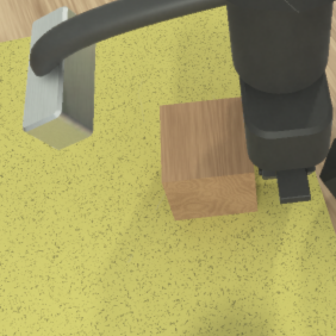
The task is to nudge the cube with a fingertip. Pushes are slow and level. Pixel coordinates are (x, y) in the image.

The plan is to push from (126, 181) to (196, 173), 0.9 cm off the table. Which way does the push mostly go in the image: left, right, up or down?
right

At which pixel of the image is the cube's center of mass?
(209, 159)

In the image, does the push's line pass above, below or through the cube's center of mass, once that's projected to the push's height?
Through it

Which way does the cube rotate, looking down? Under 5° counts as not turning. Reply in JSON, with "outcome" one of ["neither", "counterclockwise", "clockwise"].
{"outcome": "neither"}
